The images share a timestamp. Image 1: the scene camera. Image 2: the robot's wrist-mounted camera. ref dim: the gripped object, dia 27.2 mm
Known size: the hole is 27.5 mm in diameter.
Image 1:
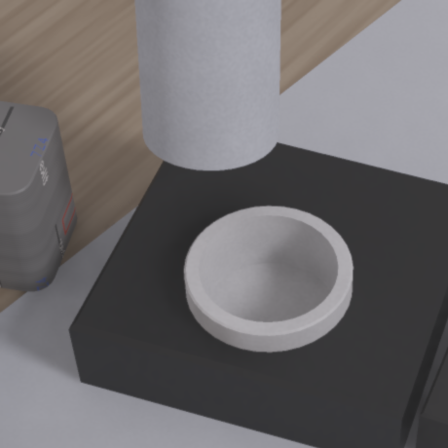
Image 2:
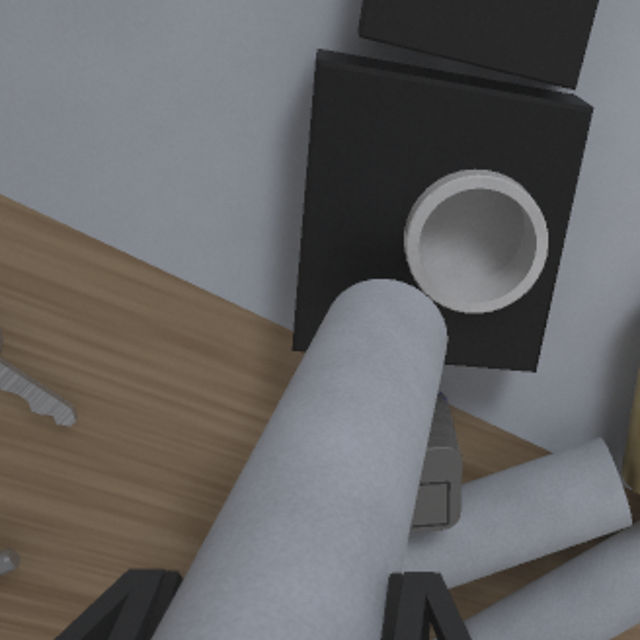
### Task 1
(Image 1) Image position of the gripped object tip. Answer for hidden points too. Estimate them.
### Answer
(211, 131)

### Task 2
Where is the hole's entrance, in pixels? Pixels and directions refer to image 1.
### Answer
(268, 267)

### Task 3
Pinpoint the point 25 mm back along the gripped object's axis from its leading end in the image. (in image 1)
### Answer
(208, 20)

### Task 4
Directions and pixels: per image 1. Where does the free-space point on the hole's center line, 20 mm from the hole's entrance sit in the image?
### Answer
(266, 198)

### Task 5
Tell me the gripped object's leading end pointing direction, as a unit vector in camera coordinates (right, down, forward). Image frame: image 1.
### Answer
[-0.07, 0.77, 0.64]

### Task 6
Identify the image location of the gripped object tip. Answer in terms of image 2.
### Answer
(386, 336)

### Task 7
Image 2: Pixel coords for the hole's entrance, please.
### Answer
(478, 247)

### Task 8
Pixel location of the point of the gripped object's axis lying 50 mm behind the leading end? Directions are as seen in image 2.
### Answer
(341, 459)

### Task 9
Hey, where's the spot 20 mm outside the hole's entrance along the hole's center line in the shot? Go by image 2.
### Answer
(492, 277)

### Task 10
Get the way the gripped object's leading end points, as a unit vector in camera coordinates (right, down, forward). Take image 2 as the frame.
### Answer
[0.00, -0.46, 0.89]

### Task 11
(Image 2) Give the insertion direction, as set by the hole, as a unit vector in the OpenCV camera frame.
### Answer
[-0.20, -0.45, 0.87]

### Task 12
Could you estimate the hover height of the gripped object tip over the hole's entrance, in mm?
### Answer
13.0 mm

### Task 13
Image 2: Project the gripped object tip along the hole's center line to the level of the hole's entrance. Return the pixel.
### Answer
(383, 313)

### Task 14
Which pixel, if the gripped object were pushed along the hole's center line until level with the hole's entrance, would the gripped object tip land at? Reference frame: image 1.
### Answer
(214, 176)

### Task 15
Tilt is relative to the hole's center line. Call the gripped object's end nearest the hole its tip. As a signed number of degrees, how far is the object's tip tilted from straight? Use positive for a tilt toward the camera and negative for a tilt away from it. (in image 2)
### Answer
-2°

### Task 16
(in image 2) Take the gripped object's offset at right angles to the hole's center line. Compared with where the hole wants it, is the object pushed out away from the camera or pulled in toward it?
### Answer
Pushed out

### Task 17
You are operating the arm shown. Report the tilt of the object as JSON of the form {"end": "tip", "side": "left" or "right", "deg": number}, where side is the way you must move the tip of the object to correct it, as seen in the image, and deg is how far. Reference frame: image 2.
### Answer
{"end": "tip", "side": "left", "deg": 11}

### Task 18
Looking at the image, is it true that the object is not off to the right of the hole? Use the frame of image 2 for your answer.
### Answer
Yes

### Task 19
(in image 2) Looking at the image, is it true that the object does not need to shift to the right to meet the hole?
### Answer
No

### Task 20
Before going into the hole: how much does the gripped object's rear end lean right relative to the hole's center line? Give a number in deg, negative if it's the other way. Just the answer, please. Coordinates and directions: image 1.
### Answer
2

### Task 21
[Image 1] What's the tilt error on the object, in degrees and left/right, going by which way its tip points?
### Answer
2° left
